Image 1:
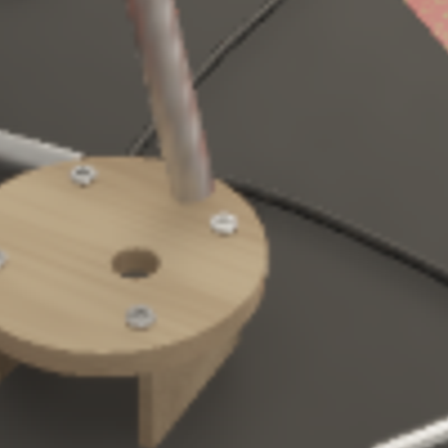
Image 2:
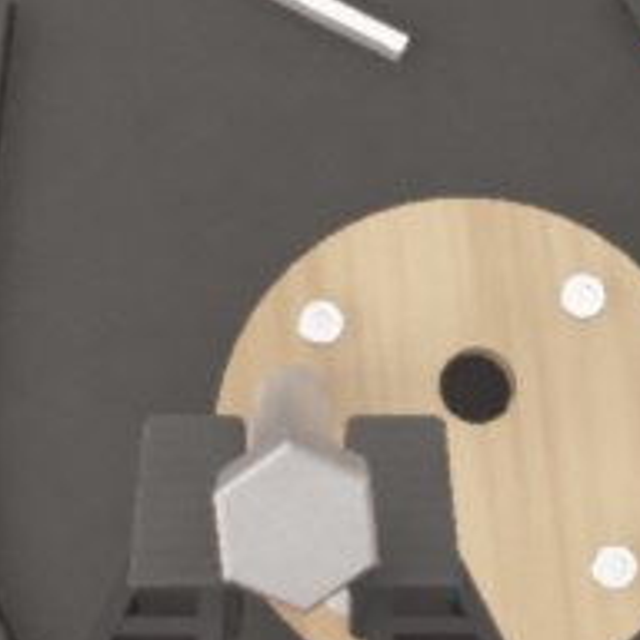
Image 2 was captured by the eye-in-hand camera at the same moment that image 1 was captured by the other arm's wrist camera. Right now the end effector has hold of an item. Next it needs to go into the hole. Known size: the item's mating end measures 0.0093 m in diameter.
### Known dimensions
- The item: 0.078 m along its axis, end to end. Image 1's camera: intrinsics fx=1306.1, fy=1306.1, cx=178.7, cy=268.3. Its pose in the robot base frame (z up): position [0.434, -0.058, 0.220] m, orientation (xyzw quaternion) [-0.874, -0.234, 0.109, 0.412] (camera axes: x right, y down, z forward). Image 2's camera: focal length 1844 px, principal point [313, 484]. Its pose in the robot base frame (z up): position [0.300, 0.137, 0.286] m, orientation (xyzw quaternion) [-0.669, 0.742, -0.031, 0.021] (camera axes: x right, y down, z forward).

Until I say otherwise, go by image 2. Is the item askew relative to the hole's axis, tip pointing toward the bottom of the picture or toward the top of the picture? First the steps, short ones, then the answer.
Tip at [292, 401]
50 mm back along its center line: [294, 471]
If it were straight, that would be at [291, 339]
The difference has a component of 130.2 px toward the bottom of the picture
At about 10.23 px/mm, that's 130.2 / 10.23 = 12.7 mm
Its back end leans asin(12.7 / 50) = 15° that way, so its tip points toward the top of the picture
Answer: up

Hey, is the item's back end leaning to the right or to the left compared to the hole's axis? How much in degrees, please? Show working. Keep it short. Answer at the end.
Tip at [292, 401]
50 mm back along its center line: [294, 471]
If it were straight, that would be at [291, 339]
The difference has a component of 3.2 px to the right
At about 10.34 px/mm, that's 3.2 / 10.34 = 0.3 mm
Its back end leans asin(0.3 / 50) = 0° that way
Answer: 0 degrees

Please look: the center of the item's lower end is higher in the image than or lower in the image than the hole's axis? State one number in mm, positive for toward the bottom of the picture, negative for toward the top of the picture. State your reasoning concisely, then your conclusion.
Tip at [292, 401], hole at [477, 385]
Gap along the axis ≈ 2.6 mm
Pushed straight in, it lands at [292, 403]
Its miss has a component of 18.2 px toward the bottom of the picture
Scale that way ≈ 7.9 px/mm
Offset = 18.2 / 7.9 = 2.3 mm
Answer: 2.3
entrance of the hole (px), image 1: [135, 263]
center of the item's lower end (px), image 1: [193, 192]
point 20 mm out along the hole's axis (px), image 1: [133, 180]
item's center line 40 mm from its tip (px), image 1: [151, 12]
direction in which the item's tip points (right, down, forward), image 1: [0.21, 0.84, 0.50]
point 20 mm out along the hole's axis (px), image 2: [494, 363]
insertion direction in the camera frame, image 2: [-0.01, 0.07, 1.00]
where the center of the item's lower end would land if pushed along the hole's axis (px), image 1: [193, 202]
